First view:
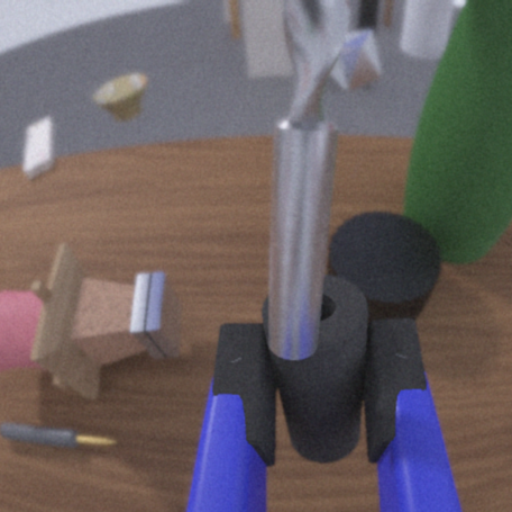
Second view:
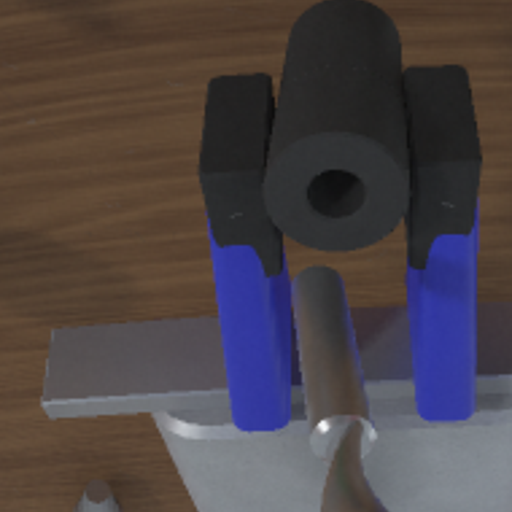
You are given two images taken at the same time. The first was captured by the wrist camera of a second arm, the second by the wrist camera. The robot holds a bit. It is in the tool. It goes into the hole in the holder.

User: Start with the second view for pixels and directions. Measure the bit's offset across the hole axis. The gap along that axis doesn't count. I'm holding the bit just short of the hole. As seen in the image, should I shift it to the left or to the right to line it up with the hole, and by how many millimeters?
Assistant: To the right, 1.7 mm
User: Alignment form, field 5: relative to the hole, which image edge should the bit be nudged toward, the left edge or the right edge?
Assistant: Right edge
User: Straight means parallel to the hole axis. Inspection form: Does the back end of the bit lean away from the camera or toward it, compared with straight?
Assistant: The back end leans 8° toward the camera.
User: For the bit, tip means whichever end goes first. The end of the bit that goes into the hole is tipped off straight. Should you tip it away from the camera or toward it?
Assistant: toward
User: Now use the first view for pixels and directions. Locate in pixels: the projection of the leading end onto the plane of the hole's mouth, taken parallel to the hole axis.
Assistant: [294, 360]
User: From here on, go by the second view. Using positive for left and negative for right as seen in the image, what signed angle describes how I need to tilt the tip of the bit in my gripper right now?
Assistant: -7°
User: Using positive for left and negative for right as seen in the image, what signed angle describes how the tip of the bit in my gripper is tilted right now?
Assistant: 7°
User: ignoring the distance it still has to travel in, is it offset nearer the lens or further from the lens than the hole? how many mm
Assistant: further from the lens, 11.5 mm
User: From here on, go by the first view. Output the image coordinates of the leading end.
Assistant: [292, 347]
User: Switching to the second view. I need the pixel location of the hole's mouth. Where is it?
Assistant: [336, 196]
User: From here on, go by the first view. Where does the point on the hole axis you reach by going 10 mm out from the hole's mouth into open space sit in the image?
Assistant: [310, 253]
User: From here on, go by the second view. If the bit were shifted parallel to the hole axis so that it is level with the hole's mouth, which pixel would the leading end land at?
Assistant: [317, 271]
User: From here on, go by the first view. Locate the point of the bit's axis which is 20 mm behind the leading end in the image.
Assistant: [301, 204]
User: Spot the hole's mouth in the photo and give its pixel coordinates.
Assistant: [314, 305]
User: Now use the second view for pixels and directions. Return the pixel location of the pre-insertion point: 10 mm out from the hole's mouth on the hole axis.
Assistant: [334, 247]
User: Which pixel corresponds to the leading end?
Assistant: [317, 285]
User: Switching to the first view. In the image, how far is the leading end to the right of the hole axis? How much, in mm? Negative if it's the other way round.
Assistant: -3.8
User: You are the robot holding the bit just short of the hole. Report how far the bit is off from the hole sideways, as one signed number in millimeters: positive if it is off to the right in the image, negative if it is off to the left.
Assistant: -3.8 mm
